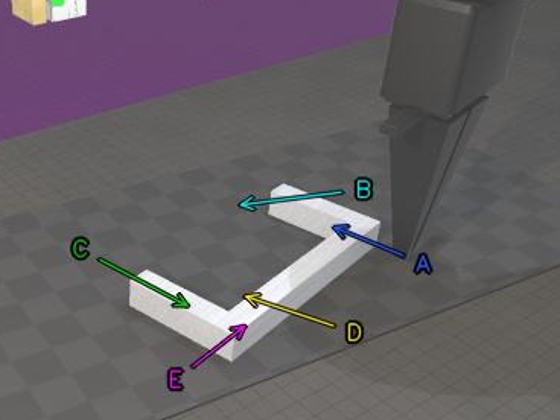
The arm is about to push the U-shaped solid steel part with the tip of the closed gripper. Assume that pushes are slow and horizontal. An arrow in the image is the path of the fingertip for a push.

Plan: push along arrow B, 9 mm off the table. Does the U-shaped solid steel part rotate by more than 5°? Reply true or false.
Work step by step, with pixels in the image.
The push goes from (341, 192) to (241, 204).
In the image, it goes mostly left.
The center of mass is at (279, 270).
The push's line passes above the center of mass.
Pushing left, above the center of mass, turns it counterclockwise.
Answer: true
